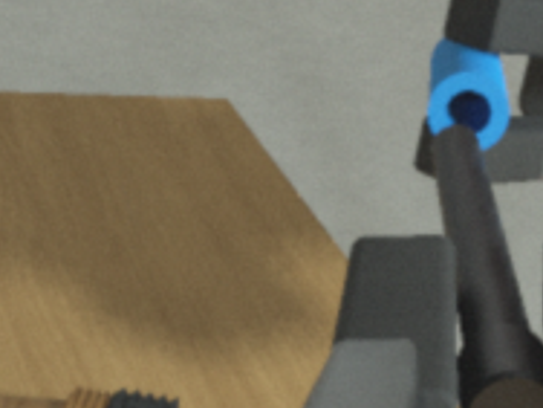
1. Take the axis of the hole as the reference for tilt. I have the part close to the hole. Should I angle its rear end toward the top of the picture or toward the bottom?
Top
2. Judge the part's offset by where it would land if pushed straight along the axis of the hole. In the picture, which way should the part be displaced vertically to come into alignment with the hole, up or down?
Down
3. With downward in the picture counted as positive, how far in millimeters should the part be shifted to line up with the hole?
+2.9 mm
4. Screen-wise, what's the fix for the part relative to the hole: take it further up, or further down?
Take it further down on the screen.
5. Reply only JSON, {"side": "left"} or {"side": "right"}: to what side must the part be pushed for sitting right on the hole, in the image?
{"side": "right"}
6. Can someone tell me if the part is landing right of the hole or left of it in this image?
It's landing left of it.
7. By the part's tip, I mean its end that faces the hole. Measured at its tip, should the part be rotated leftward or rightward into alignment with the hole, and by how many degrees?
Rightward, 4°
